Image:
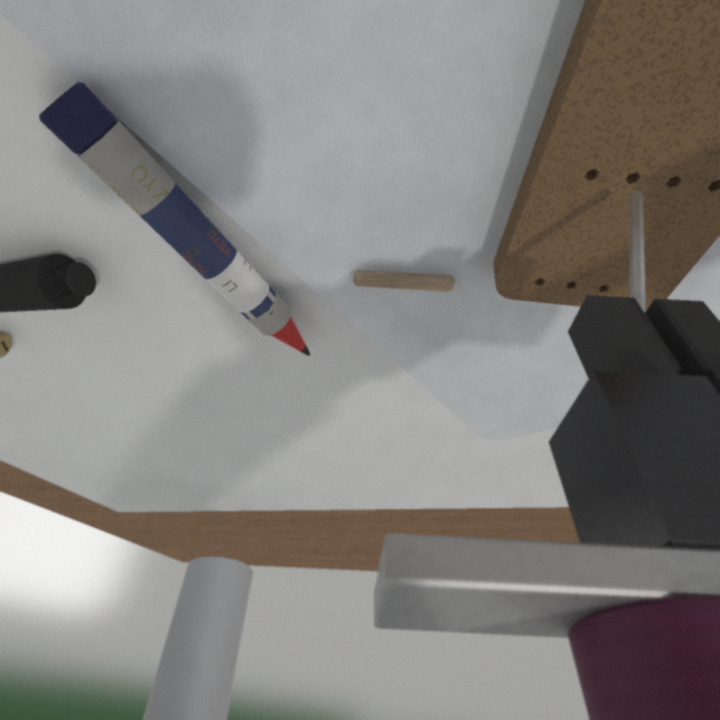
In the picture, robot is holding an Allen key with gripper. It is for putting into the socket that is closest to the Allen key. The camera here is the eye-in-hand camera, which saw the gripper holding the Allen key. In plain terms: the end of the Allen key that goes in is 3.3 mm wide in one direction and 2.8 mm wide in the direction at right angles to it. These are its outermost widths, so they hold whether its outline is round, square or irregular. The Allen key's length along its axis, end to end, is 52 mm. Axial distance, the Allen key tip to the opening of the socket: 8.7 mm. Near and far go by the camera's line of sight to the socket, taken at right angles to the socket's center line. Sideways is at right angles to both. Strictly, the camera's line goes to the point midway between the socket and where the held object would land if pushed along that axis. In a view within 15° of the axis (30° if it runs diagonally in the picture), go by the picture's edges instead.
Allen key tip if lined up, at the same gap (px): [640, 195]

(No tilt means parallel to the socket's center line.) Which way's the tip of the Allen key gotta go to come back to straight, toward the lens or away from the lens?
Away

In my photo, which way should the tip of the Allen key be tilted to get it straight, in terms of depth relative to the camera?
Away from the camera
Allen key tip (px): [635, 194]
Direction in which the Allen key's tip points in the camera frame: [0.26, -0.87, 0.42]
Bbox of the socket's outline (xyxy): [625, 173, 639, 184]

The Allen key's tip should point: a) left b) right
a

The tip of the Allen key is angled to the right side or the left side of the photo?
It is angled to the right side.
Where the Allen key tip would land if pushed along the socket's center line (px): [628, 178]

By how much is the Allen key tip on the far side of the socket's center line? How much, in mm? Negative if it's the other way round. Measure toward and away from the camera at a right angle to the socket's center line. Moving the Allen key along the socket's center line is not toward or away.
-0.9

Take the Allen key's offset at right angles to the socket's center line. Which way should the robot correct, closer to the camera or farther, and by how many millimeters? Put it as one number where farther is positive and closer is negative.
+0.9 mm
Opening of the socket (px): [632, 179]
